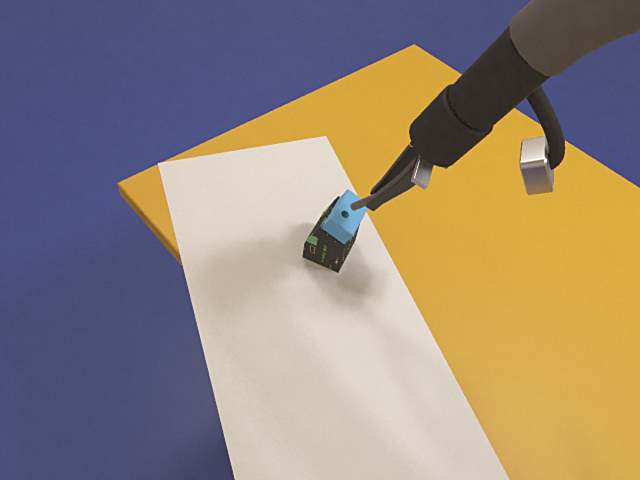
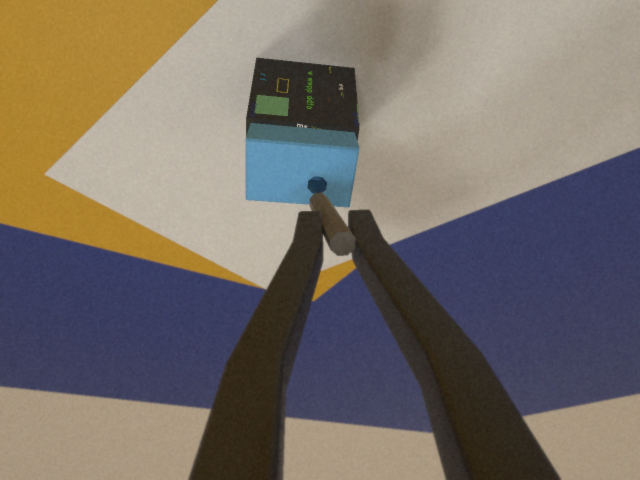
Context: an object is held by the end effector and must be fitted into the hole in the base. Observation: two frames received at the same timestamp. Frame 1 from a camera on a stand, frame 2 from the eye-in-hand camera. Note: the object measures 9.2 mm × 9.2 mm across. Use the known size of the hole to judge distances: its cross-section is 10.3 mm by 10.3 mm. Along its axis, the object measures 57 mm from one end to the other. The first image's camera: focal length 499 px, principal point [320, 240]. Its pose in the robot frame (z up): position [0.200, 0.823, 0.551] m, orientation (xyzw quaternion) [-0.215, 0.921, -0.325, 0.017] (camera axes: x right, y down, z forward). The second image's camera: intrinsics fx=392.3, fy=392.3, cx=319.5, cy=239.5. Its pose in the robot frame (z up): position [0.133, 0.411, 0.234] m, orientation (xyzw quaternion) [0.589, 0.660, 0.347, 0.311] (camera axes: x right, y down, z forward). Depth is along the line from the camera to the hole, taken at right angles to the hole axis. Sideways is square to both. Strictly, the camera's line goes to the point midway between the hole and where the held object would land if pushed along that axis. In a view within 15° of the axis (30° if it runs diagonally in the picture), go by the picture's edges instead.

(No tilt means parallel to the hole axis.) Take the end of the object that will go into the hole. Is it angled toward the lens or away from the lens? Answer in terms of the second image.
Away from the lens
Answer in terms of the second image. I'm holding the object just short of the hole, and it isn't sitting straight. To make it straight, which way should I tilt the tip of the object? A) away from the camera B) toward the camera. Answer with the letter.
B
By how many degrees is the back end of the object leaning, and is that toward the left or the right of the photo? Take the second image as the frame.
8°, toward the right.
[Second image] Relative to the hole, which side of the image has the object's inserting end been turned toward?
Left
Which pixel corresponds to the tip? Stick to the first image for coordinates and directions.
[353, 206]
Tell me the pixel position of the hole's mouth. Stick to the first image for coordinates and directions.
[345, 214]
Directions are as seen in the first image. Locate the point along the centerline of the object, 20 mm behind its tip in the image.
[364, 202]
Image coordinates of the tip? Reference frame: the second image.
[318, 202]
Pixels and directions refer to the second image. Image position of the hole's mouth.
[317, 185]
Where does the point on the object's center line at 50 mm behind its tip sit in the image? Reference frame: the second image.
[338, 236]
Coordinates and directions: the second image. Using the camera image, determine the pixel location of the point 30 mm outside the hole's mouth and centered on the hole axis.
[319, 213]
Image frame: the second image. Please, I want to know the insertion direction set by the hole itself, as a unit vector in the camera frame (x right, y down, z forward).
[-0.04, -0.56, 0.83]
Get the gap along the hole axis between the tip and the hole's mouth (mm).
19.8 mm
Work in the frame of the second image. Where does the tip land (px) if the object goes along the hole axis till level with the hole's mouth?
[317, 184]
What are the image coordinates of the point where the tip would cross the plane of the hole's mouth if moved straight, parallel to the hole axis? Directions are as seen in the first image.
[345, 214]
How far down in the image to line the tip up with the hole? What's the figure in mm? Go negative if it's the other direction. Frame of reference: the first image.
-0.7
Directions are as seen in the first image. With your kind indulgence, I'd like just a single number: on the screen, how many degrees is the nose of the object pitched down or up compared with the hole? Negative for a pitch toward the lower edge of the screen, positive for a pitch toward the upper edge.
+15°
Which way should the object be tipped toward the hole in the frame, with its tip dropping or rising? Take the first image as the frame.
dropping
